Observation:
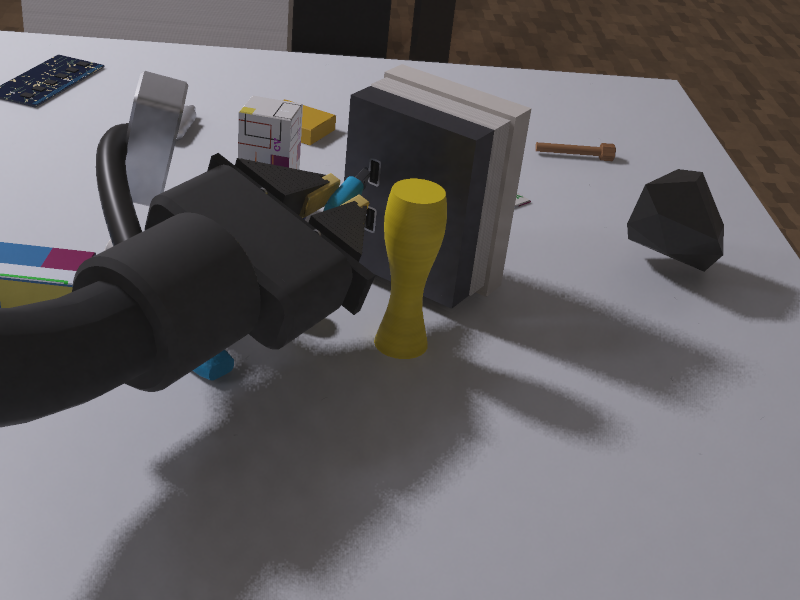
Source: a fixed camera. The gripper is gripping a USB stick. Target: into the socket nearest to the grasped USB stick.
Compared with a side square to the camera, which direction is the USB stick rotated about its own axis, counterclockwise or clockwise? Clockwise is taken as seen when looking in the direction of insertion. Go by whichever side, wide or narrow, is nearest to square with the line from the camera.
counterclockwise
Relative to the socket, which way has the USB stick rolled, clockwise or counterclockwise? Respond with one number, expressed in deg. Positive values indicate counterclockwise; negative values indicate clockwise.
-17
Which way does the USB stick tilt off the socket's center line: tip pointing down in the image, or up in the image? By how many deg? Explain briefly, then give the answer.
Tip at (364, 177)
20 mm back along its center line: (346, 198)
If it were straight, that would be at (341, 190)
The difference has a component of 9.2 px down in the image
At about 1.97 px/mm, that's 9.2 / 1.97 = 4.7 mm
Its rear end leans asin(4.7 / 20) = 14° that way, so its tip points up in the image
=> up, 14°
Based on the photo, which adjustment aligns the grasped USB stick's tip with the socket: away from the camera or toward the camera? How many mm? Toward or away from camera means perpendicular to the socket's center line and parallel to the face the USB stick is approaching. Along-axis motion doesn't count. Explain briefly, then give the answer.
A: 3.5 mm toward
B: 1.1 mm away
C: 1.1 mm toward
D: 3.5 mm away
Tip at (364, 177), socket at (374, 172)
Gap along the axis ≈ 4.8 mm
Pushed straight in, it lands at (370, 174)
Its miss has a component of 5.0 px away from the camera
Scale that way ≈ 1.43 px/mm
Offset = 5.0 / 1.43 = 3.5 mm
=> A
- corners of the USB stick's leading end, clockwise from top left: (363, 167), (371, 171), (365, 187), (358, 183)
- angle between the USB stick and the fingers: 13°
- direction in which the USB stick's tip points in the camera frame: [0.46, -0.61, 0.65]
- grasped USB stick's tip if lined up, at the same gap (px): (369, 175)
